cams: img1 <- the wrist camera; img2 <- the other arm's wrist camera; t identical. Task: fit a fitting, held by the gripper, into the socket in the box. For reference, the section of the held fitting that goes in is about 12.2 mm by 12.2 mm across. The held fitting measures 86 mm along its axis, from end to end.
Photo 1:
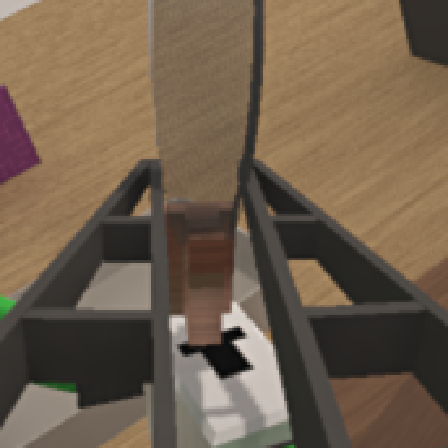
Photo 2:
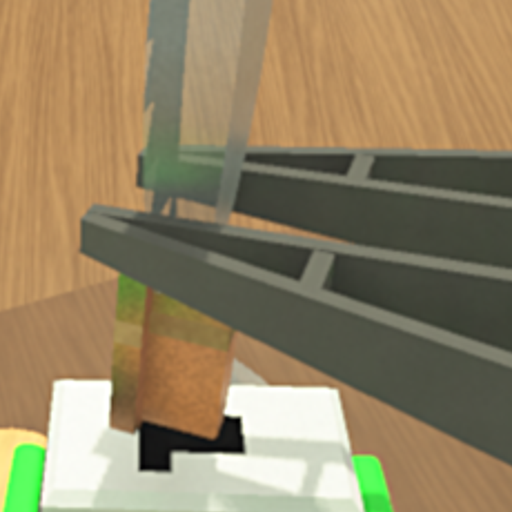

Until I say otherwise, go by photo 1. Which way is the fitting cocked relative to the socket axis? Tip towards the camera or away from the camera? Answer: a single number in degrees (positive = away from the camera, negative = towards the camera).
1
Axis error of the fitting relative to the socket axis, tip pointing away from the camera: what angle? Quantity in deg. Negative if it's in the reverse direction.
1
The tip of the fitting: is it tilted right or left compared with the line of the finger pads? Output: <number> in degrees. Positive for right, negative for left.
1
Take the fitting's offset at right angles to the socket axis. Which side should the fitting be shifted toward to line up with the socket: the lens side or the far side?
the lens side
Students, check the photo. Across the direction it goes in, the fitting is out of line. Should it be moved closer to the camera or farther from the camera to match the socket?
Closer
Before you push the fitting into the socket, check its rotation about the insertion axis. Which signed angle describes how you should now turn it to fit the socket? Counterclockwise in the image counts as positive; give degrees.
+17°
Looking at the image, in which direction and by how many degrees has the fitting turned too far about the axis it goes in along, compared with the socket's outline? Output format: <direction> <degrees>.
clockwise 17
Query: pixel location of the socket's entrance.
(222, 354)
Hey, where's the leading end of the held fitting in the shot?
(201, 324)
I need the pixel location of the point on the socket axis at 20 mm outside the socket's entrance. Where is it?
(217, 264)
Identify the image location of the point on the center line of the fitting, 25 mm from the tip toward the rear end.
(203, 205)
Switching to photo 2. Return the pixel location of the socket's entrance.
(191, 433)
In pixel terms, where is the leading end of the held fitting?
(171, 410)
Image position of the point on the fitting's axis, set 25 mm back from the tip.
(190, 231)
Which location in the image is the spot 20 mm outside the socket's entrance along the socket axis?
(199, 305)
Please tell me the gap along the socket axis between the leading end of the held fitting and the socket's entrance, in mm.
6.2
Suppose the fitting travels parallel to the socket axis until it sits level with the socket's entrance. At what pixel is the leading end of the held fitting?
(169, 448)
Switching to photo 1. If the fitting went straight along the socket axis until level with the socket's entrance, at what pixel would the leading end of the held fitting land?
(202, 350)
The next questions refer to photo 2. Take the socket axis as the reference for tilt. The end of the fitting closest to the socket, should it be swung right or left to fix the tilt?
It should be swung right.
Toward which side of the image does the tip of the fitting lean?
Left
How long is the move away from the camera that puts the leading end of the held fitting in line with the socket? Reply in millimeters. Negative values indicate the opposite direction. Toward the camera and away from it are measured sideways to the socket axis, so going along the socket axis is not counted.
2.9
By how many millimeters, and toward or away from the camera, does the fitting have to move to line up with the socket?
2.9 mm away from the camera.
